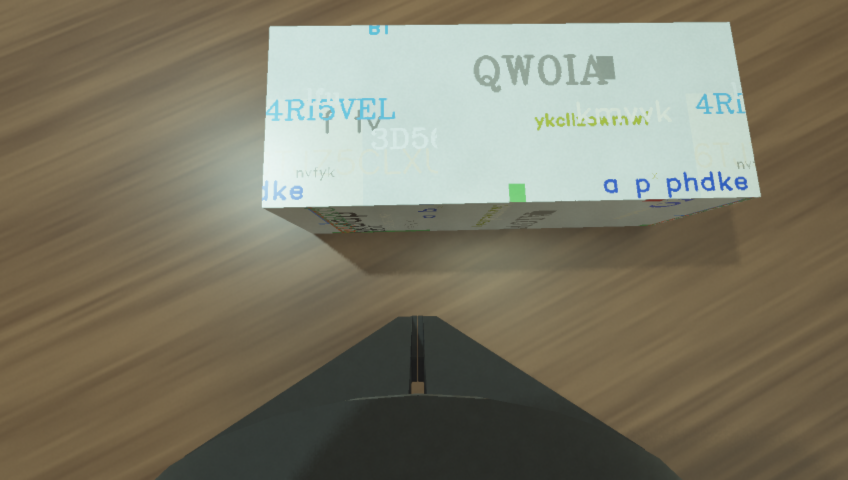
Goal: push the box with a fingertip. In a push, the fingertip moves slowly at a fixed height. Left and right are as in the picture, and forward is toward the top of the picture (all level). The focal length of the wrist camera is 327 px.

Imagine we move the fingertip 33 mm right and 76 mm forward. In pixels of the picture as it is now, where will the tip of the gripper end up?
[510, 110]

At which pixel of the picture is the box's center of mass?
[492, 142]

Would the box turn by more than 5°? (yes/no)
no

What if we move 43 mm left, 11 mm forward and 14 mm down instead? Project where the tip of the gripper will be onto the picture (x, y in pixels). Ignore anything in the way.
[301, 292]
